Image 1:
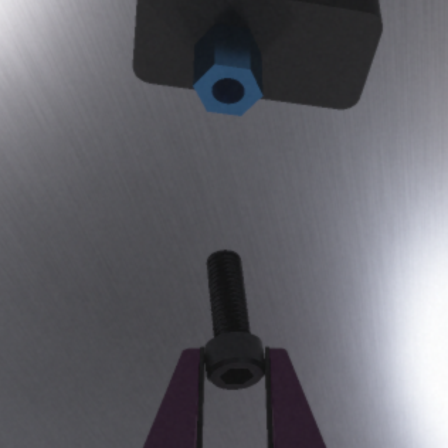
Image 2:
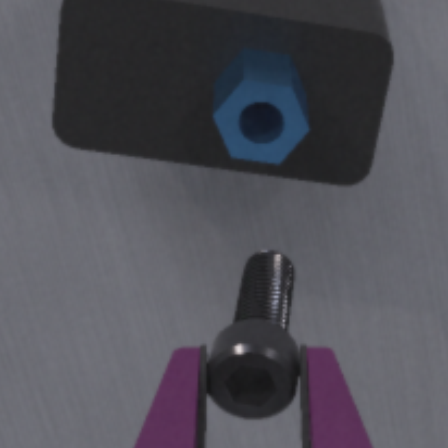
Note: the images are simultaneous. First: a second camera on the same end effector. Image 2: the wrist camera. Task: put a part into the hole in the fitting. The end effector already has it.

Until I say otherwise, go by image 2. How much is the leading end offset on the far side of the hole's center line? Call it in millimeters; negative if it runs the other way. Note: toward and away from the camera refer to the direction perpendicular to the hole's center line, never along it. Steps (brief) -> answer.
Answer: Image 2: leading end at (269, 271), hole at (261, 123)
Image 1: leading end at (223, 259), hole at (228, 91)
Let g be the gap along the axis, d the offset away from image 2's camera, and s the offset to the right in image 2
s ≈ 0.7 mm
In image 2 it looks 16.8 mm out along the axis: 0.41 g + 0.91 d = 16.8
In image 1 it looks 27.5 mm out along the axis: 0.65 g - 0.76 d + 0.02 s = 27.5
Solving: g = 41.8 mm, d = -0.4 mm
Answer: -0.4
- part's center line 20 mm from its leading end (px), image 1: (234, 359)
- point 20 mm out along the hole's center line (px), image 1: (228, 165)
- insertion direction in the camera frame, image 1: [-0.06, -0.83, 0.56]
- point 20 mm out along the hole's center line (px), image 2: (262, 186)
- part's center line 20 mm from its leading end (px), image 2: (253, 369)
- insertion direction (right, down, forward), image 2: [-0.09, -0.53, 0.84]
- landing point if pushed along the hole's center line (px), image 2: (266, 121)
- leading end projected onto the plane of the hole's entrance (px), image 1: (224, 91)

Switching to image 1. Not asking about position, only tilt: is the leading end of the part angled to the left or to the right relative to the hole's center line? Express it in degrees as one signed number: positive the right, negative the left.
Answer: -5

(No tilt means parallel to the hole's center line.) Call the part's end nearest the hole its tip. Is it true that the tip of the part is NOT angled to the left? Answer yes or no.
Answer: no
